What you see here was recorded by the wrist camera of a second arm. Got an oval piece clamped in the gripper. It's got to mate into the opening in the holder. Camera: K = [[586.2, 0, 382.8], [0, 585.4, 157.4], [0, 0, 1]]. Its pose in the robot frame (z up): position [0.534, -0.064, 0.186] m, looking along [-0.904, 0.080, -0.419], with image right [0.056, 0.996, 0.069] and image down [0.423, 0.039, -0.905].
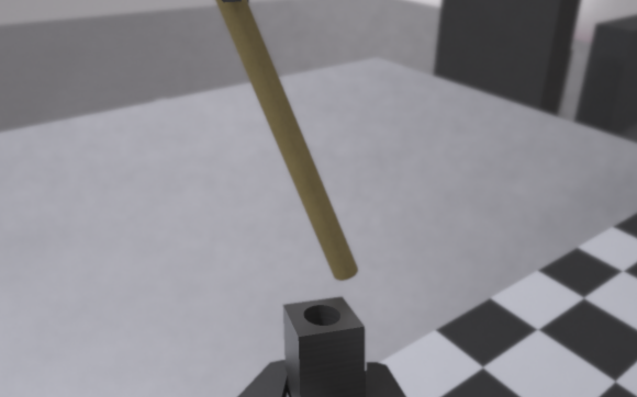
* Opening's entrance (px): (322, 314)
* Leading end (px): (345, 271)
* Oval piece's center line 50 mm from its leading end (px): (253, 53)
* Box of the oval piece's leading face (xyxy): [333, 263, 358, 280]
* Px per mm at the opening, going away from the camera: 2.2
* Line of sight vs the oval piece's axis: 67°
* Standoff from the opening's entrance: 2.3 mm
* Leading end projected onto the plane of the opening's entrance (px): (345, 282)
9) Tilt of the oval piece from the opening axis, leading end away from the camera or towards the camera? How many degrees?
Away, 5°
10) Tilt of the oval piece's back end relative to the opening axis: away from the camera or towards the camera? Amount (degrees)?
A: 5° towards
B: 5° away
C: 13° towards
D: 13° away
A
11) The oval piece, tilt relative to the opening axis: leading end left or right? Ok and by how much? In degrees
Right, 20°
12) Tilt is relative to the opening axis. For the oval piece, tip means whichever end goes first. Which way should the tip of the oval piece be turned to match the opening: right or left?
Left
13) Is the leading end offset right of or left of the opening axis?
Right
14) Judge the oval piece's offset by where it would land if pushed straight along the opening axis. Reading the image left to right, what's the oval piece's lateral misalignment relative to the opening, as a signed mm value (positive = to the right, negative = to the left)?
+4.9 mm
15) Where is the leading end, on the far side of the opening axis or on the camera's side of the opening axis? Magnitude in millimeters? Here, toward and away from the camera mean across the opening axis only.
Far side, 16.8 mm
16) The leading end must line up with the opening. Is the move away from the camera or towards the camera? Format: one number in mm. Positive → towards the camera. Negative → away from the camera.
16.8
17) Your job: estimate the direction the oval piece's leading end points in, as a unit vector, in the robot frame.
[0.18, 0.40, -0.90]
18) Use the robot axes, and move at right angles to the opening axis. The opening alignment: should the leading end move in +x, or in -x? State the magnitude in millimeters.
+x, 16.3 mm
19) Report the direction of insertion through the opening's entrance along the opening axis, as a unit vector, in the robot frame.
[0.28, 0.06, -0.96]
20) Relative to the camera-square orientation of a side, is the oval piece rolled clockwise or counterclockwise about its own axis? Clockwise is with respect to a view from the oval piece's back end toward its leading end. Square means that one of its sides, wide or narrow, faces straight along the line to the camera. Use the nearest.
Counterclockwise
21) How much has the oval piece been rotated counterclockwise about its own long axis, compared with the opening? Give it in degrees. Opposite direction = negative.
-1
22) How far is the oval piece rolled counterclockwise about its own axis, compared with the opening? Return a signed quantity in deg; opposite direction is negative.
-1
